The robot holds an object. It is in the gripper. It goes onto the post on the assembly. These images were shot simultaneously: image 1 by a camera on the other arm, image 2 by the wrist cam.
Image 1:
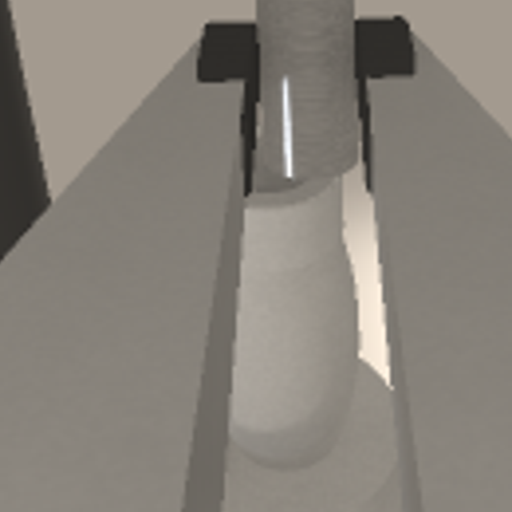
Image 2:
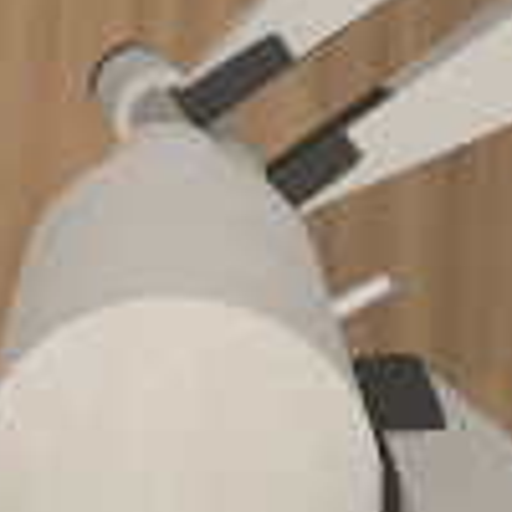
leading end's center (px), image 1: [271, 163]
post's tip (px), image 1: [311, 156]
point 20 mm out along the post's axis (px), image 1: [318, 311]
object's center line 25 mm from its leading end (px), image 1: [280, 325]
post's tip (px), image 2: [225, 183]
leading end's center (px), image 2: [167, 187]
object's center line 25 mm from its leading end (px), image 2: [168, 245]
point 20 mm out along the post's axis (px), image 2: [253, 213]
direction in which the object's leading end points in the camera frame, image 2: [0.03, -0.21, 0.98]
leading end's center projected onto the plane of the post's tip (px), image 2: [163, 181]
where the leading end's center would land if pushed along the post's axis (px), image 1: [269, 132]

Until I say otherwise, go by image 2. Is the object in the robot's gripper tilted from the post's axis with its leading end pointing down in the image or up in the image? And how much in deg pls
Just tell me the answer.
up, 5.0°

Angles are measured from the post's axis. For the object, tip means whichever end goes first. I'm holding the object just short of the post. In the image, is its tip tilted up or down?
Up

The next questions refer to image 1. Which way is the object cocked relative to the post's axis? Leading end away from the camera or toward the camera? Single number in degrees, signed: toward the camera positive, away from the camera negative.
8.9
